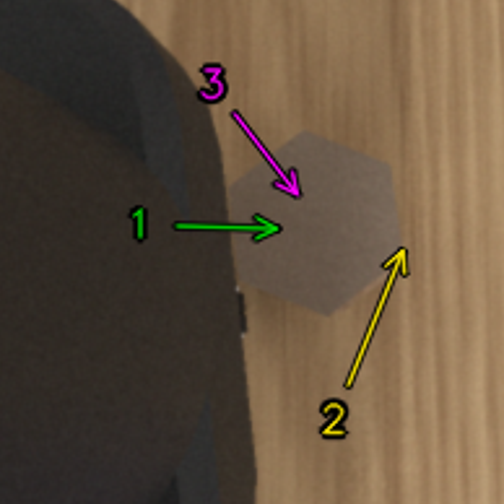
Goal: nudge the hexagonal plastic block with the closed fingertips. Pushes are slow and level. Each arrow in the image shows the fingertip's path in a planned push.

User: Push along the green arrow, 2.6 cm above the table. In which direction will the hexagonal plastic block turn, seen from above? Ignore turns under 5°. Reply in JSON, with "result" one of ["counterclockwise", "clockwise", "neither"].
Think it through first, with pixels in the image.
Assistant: The push goes from [176, 226] to [276, 228].
In the image, it goes mostly right.
The center of mass is at [324, 229].
The push's line passes through the center of mass.
Pushing right, through the center of mass, slides it with almost no turn.
Answer: {"result": "neither"}
